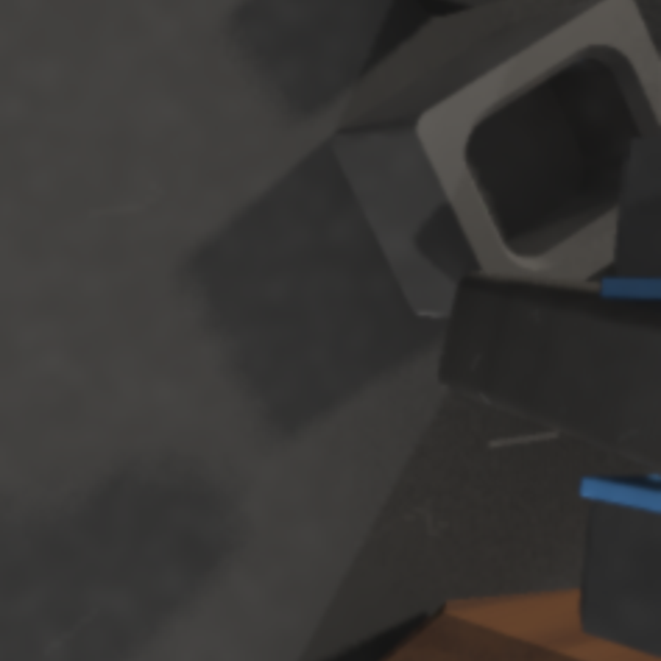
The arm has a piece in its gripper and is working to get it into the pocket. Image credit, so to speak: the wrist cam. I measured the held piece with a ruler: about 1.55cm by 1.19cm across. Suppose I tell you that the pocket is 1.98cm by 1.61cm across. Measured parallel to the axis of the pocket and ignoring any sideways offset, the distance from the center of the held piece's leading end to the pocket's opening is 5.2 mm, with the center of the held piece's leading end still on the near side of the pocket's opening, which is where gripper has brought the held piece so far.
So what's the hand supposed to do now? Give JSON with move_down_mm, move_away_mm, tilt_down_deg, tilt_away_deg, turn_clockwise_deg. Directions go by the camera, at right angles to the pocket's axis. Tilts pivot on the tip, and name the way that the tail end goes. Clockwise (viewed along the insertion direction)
{"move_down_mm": -18.0, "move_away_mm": 10.4, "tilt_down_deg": -8, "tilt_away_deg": 5, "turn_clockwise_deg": -35}
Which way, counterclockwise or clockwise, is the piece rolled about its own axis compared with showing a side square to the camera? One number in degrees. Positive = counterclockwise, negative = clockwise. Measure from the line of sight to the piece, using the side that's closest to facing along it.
+10
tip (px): [518, 335]
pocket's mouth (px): [568, 157]
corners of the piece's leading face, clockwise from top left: [458, 270], [606, 282], [576, 398], [431, 387]
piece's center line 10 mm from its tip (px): [603, 359]
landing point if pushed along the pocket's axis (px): [475, 331]
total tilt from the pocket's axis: 9°
